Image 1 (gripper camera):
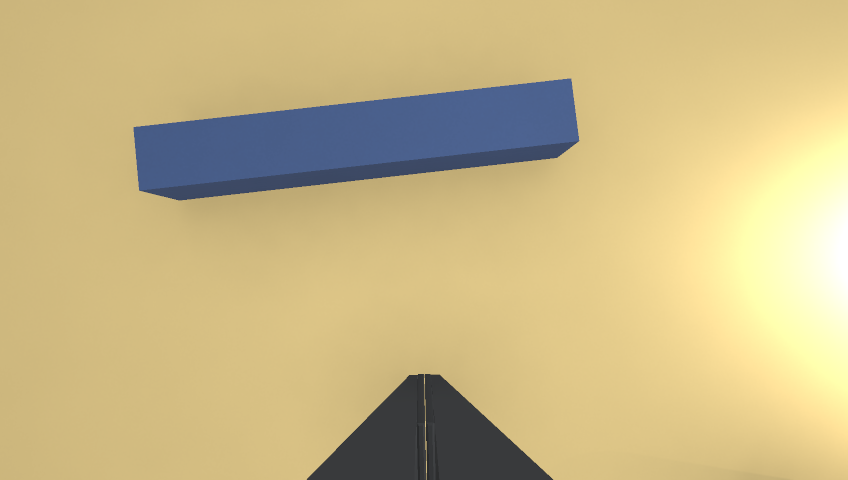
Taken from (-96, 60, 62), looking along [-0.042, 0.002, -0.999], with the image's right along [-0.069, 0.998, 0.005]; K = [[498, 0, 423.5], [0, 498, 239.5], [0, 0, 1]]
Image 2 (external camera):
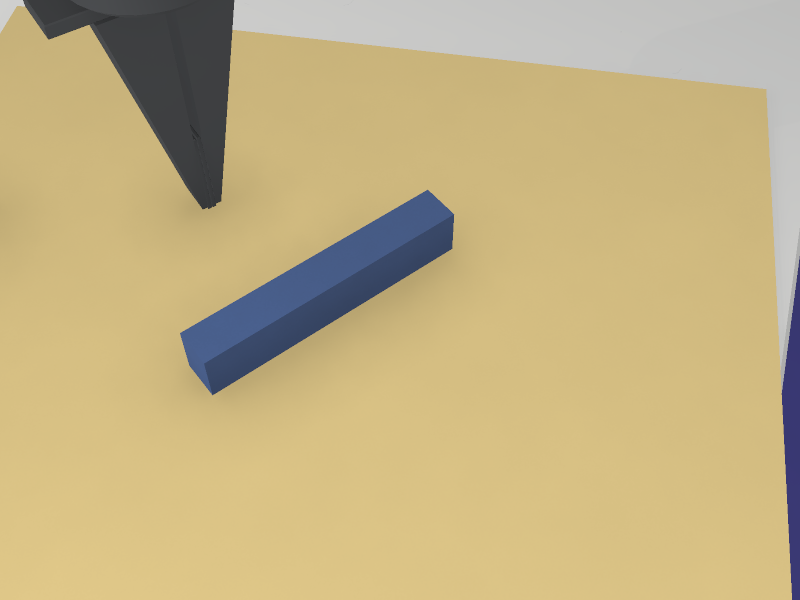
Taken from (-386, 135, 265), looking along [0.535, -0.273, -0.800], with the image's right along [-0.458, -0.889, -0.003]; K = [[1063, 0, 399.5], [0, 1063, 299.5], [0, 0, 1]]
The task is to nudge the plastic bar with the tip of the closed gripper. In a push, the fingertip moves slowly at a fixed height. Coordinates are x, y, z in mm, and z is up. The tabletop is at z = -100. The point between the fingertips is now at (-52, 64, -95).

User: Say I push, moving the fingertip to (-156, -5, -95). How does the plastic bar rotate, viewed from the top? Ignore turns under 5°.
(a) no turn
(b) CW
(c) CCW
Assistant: b

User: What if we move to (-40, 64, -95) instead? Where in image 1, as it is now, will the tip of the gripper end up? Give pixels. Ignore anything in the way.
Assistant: (422, 439)
